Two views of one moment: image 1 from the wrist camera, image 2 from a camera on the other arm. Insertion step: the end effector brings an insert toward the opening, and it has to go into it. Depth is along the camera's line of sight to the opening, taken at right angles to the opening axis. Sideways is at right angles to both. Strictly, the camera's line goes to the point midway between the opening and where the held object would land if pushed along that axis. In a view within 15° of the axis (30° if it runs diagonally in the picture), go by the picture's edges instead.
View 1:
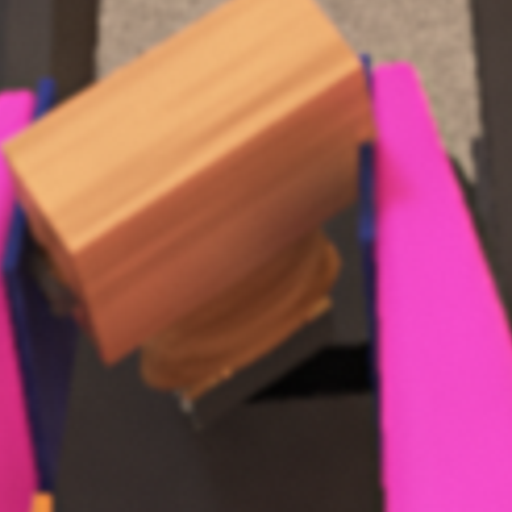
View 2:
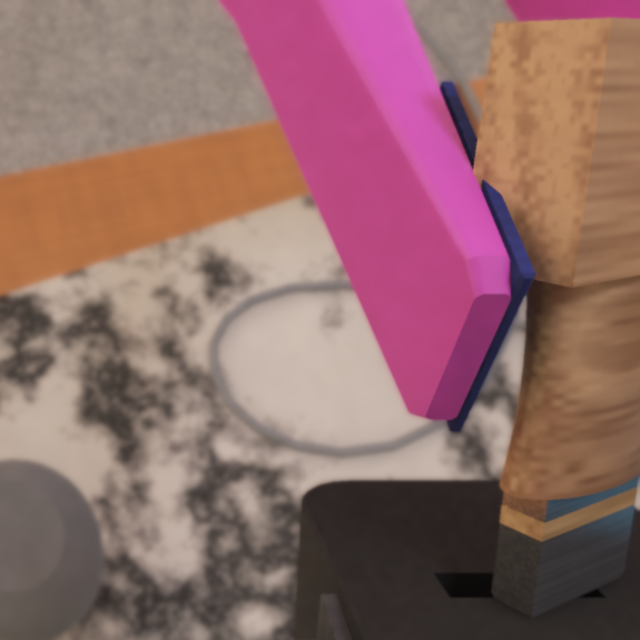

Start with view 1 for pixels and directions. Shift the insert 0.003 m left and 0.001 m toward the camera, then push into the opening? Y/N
No. That move goes the wrong way. Roll the insert 31.5° clockwise, as seen from its rear end. Move the insert 0.003 m right and 0.001 m toward the camera. Then slide it straight in.

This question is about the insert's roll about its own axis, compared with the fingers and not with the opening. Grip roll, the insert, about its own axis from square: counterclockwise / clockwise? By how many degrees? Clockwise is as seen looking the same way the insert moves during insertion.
31.5° counterclockwise
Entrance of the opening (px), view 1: [295, 373]
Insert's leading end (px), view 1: [255, 365]
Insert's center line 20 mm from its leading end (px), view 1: [224, 254]
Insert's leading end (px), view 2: [558, 587]
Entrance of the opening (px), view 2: [517, 585]
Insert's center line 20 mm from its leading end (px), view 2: [594, 338]
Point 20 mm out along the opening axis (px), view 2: [547, 337]
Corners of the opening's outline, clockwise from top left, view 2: [433, 573], [582, 573], [606, 597], [450, 597]
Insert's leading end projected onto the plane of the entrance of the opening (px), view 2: [557, 590]
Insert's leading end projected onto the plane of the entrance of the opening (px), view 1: [255, 366]
